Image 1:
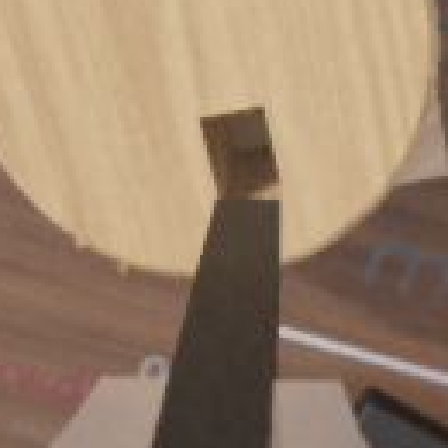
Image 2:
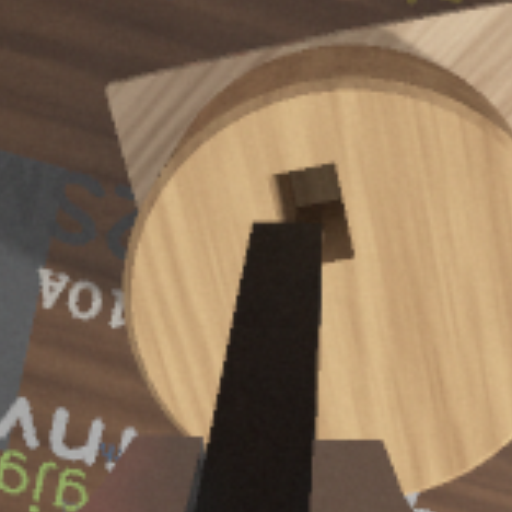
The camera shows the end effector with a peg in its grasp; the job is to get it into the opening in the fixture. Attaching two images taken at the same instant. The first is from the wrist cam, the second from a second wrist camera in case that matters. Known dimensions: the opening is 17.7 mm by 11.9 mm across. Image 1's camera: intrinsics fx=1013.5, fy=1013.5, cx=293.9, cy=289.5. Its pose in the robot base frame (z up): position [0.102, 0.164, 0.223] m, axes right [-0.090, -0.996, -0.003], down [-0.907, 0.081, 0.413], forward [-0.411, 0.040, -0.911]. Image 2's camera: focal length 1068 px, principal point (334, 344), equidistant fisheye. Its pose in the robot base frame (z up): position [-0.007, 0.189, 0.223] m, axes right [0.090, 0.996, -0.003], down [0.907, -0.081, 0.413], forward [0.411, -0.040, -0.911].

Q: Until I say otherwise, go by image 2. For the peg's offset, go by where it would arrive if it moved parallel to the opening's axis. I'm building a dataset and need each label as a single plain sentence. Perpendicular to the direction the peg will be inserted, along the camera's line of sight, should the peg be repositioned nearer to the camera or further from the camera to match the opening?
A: It should be repositioned further from the camera.

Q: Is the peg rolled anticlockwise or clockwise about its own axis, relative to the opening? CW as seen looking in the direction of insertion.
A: Clockwise

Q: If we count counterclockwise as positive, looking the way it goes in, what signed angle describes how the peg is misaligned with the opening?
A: -13°

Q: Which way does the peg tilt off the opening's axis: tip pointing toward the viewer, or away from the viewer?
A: Toward

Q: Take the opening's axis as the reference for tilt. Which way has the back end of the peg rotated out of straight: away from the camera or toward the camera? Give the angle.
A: Away from the camera, 3°
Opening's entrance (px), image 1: (242, 158)
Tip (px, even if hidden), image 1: (248, 247)
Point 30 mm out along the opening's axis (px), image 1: (232, 216)
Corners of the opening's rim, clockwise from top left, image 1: (198, 118), (263, 105), (284, 198), (221, 210)
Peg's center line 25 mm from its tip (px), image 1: (240, 310)
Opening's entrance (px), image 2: (311, 217)
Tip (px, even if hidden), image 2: (287, 271)
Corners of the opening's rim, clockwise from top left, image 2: (266, 176), (335, 162), (355, 257), (289, 270)
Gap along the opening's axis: 35 mm
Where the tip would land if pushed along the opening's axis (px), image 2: (296, 200)
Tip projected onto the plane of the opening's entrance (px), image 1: (256, 175)
